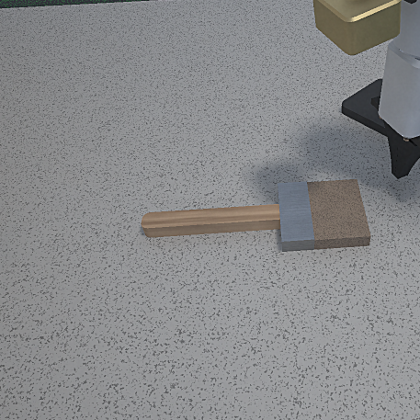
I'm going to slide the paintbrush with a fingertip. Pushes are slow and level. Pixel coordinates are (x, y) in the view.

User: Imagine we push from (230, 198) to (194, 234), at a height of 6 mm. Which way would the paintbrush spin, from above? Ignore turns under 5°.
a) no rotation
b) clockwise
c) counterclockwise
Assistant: c
